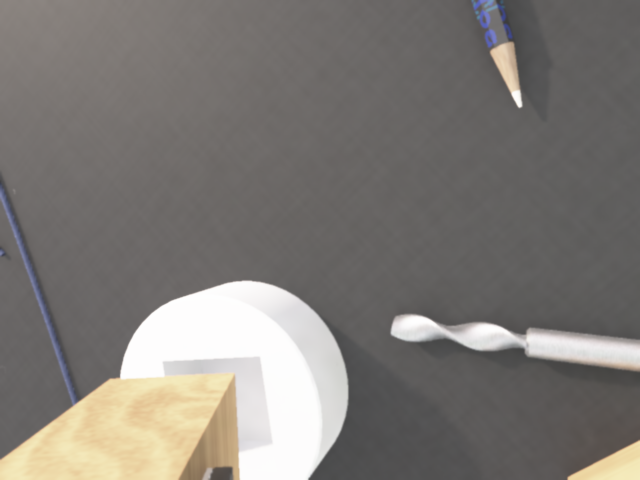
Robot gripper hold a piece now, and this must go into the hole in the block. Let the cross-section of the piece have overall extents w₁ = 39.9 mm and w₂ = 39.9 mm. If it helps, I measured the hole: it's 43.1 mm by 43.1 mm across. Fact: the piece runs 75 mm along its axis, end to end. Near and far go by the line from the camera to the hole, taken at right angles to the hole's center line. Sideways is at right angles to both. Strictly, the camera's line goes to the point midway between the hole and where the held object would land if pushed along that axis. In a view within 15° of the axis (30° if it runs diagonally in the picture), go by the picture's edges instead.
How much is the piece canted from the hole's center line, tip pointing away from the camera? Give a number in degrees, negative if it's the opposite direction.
19

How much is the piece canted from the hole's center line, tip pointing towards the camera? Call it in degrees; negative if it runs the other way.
-19

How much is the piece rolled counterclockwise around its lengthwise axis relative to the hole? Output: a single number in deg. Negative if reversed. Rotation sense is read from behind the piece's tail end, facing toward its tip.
-5

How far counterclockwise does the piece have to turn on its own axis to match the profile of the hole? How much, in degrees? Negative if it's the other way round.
5

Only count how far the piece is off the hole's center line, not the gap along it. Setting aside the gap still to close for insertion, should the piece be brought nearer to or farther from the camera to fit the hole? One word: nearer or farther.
farther

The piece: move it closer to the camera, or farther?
Farther
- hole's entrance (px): (217, 414)
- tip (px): (176, 437)
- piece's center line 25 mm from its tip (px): (153, 472)
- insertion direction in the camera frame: [0.34, -0.08, 0.94]
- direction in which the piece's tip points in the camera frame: [-0.02, -0.02, 1.00]
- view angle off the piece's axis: 25°

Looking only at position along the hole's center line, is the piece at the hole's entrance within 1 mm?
no
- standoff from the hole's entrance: 30.6 mm
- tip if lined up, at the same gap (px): (169, 450)
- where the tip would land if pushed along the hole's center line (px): (223, 402)
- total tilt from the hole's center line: 21°
